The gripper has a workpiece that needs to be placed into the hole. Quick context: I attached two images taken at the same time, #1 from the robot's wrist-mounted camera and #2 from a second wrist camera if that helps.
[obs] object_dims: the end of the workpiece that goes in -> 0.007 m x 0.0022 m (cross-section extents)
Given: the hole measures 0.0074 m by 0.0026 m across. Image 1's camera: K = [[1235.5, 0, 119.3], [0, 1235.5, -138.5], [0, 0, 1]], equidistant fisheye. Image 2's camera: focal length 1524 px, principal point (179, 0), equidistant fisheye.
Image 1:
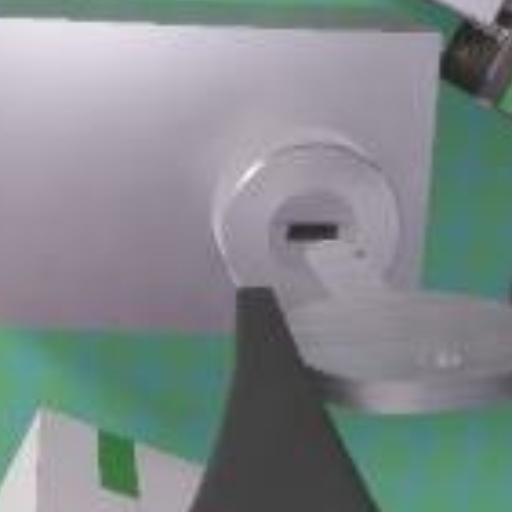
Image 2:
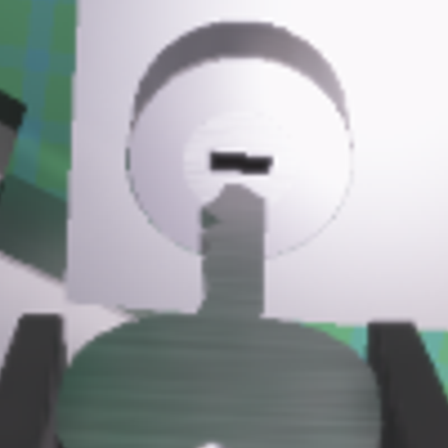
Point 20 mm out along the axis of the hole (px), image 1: (342, 277)
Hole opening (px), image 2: (240, 163)
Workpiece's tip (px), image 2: (234, 193)
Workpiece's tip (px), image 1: (327, 247)
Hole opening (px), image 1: (313, 232)
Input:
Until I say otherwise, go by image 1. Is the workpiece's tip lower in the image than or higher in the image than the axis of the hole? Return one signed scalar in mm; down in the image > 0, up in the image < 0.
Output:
-0.1
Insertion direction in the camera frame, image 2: [0.04, -0.33, 0.94]
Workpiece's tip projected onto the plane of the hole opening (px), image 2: (234, 164)
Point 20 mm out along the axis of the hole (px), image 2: (239, 246)
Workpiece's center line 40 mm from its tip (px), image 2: (219, 411)
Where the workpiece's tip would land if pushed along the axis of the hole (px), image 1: (317, 231)
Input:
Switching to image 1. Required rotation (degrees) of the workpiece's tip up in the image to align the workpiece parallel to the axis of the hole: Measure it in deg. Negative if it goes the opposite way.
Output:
2
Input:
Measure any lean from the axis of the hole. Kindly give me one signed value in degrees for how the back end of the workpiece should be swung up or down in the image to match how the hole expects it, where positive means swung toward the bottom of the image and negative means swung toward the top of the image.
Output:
+2°
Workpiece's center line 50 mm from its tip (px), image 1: (440, 378)
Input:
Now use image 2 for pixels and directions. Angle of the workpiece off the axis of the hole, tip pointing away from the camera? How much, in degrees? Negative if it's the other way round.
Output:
-2
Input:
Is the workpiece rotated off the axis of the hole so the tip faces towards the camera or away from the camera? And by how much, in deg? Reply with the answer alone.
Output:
Towards, 2°
